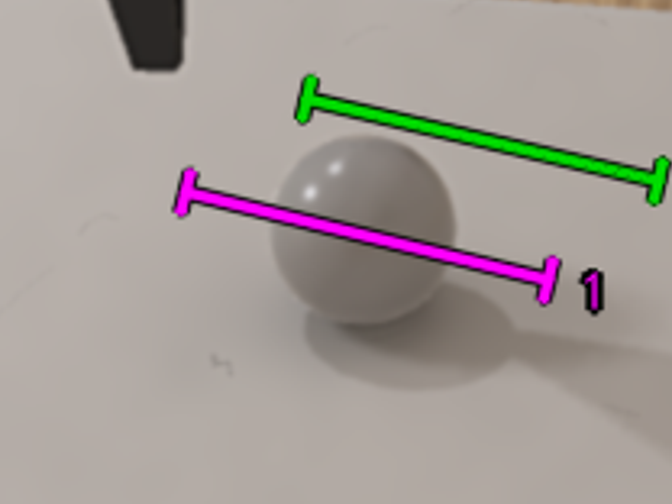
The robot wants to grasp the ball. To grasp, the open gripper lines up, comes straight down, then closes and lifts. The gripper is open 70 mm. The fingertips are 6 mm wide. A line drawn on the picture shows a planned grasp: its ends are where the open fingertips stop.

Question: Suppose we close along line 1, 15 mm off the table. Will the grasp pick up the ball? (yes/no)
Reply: yes
